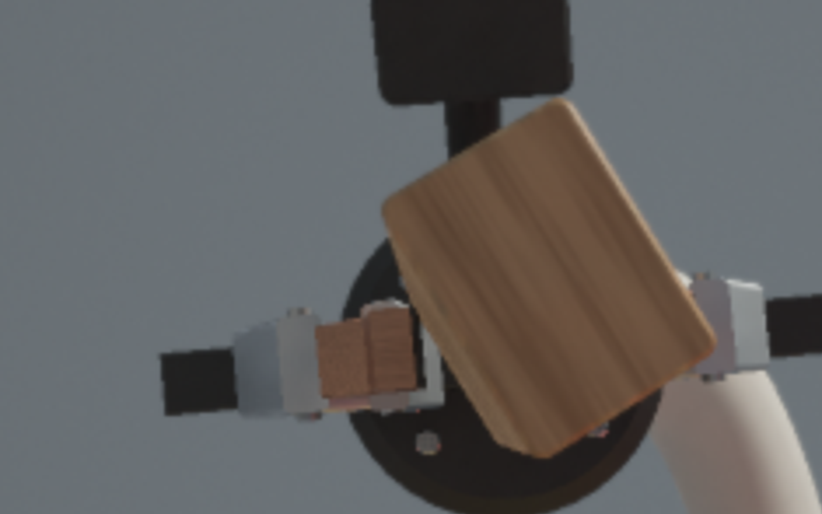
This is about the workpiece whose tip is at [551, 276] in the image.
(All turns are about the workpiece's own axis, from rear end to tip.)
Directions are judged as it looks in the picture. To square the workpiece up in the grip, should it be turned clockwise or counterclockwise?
Clockwise

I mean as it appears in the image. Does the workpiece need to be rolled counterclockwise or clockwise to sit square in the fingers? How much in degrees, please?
Clockwise, 26°

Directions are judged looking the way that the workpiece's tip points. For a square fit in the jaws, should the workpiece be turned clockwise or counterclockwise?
Counterclockwise
